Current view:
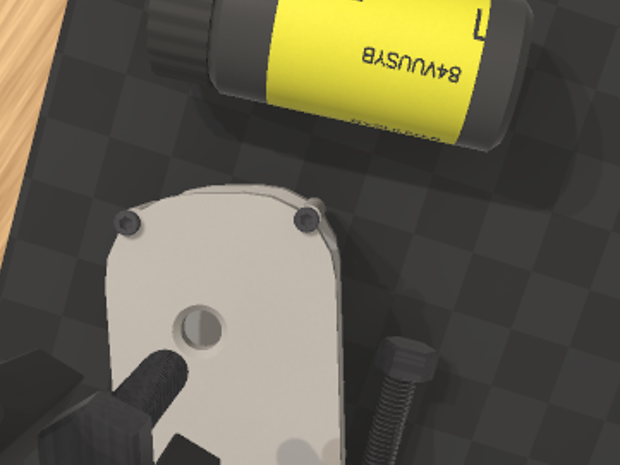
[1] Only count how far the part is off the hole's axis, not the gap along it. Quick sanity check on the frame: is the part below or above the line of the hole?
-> Above
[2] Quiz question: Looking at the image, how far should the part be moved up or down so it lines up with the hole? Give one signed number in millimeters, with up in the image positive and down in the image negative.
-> -1.6 mm
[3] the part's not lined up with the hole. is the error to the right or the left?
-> to the right
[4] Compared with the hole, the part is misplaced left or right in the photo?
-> Right
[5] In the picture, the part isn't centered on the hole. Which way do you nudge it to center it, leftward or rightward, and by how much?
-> Leftward, 1.2 mm
